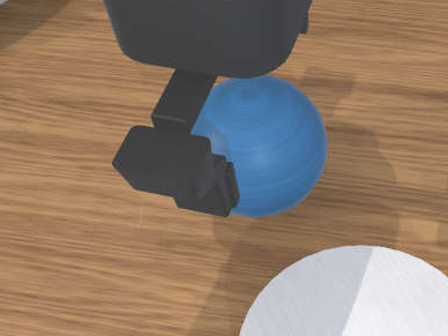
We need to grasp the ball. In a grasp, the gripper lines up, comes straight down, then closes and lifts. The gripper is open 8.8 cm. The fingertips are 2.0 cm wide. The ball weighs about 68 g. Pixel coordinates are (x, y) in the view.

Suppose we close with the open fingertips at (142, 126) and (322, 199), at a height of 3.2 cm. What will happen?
It's held firmly, and lifts cleanly.
